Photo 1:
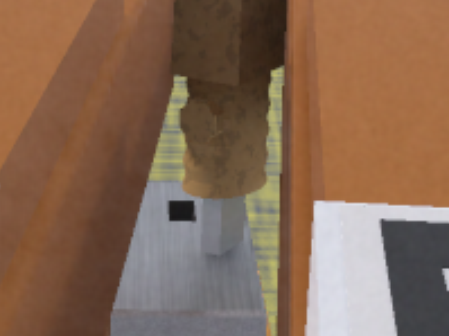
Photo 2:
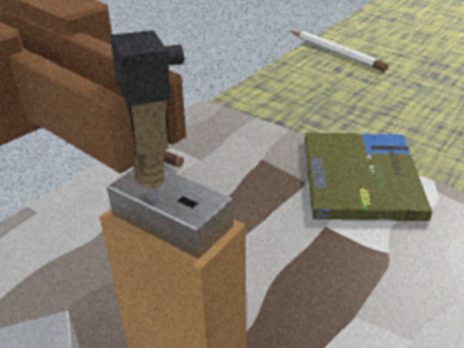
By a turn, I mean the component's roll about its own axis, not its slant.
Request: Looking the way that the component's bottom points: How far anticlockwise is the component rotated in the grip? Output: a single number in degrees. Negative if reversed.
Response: -26
